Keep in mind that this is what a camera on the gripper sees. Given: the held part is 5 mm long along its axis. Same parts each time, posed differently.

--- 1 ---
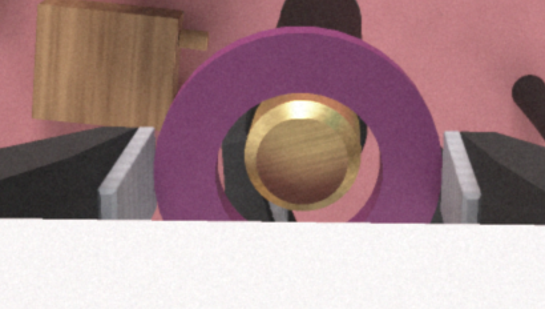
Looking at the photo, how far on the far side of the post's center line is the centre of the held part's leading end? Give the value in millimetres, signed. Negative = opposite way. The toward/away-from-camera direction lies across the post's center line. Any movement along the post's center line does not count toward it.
-3.8
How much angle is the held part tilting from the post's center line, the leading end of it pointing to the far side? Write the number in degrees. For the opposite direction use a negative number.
+1
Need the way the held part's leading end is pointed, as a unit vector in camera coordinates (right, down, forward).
[-0.07, -0.18, 0.98]
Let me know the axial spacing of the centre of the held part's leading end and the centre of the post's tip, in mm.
9.7

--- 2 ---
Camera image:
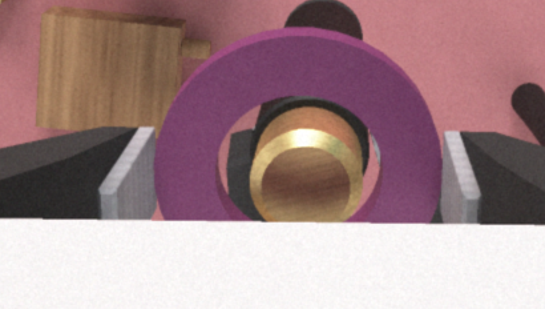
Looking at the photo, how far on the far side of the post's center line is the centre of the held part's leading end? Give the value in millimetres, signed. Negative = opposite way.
-9.5
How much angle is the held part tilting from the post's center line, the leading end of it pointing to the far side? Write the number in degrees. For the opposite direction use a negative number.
-2
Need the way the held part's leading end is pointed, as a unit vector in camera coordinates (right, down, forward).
[-0.05, -0.24, 0.97]
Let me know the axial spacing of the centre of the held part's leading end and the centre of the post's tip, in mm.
12.4

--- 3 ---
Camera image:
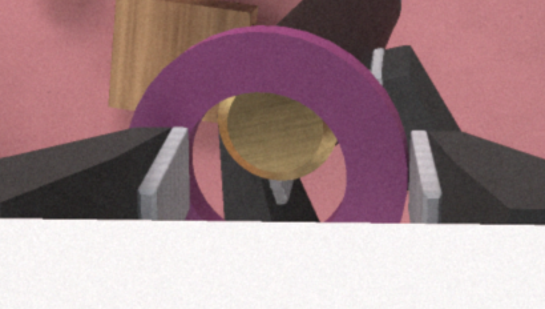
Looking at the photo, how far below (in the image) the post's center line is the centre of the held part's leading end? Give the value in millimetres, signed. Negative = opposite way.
+4.4
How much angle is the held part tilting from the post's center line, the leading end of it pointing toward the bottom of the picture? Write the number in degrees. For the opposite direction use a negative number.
0
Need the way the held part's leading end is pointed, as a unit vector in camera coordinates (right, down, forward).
[0.13, -0.17, 0.98]
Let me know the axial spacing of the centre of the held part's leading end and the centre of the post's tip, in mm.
2.9

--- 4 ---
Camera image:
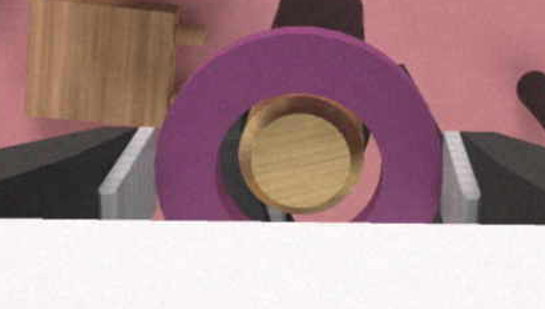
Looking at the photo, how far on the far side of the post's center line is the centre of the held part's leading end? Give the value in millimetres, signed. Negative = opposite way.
0.0
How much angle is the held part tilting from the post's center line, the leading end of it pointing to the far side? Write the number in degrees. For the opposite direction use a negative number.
0
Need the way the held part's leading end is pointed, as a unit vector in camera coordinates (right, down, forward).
[-0.01, -0.19, 0.98]
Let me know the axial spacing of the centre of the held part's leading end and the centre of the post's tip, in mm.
0.1

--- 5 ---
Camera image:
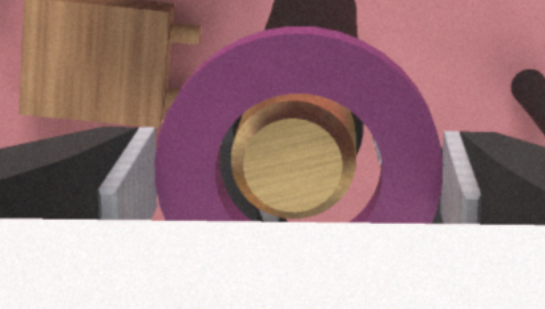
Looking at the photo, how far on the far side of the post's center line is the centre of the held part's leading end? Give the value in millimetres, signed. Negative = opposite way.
-0.9
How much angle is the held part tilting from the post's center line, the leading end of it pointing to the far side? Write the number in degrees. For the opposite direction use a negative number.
0
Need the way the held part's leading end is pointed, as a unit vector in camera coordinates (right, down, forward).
[-0.01, -0.19, 0.98]
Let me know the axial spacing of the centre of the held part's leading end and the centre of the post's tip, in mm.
0.3

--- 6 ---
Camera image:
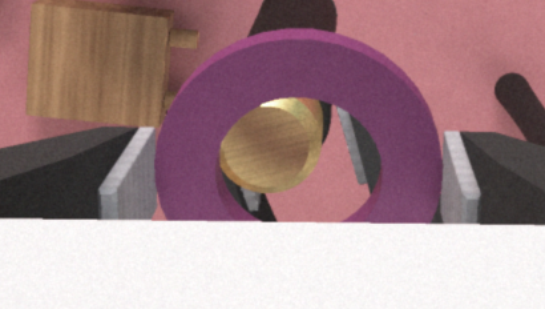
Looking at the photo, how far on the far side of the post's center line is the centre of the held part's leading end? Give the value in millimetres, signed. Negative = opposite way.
-6.9
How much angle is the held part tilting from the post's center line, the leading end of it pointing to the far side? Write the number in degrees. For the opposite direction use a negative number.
-6
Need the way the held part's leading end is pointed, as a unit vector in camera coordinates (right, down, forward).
[-0.01, -0.29, 0.96]
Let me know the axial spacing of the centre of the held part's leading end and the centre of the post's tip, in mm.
20.2

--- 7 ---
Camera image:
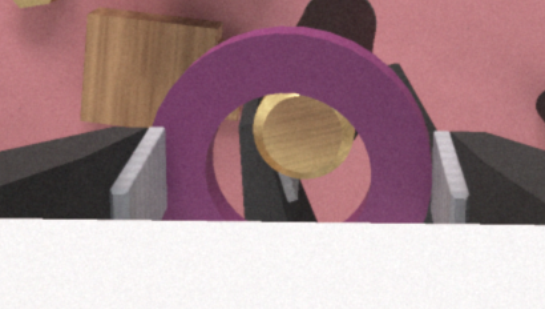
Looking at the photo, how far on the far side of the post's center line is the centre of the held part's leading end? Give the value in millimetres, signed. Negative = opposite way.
-6.3
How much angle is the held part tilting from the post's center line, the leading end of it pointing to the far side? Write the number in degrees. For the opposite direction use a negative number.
-2
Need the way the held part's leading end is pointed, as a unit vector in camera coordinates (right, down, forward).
[0.08, -0.19, 0.98]
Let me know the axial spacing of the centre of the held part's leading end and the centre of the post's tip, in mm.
30.2

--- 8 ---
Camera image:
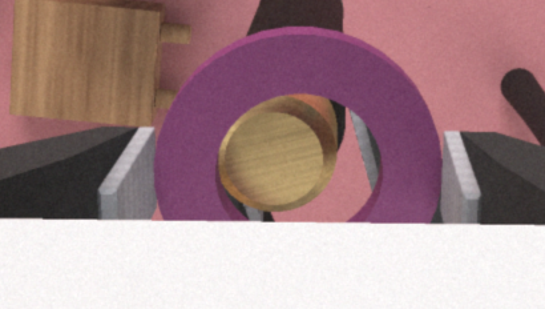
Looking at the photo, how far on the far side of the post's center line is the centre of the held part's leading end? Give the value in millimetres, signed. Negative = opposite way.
-1.0
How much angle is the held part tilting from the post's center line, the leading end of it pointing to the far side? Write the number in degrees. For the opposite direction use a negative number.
0
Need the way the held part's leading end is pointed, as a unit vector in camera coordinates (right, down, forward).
[-0.06, -0.20, 0.98]
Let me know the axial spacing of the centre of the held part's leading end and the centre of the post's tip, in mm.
1.9
